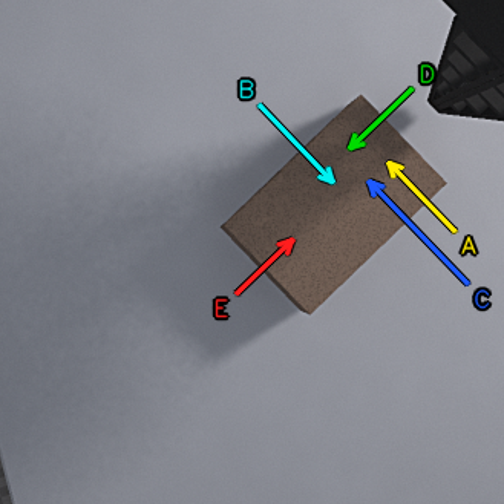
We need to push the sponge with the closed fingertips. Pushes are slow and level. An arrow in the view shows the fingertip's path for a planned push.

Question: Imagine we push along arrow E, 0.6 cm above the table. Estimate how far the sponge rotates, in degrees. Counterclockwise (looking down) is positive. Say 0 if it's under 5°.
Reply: 0
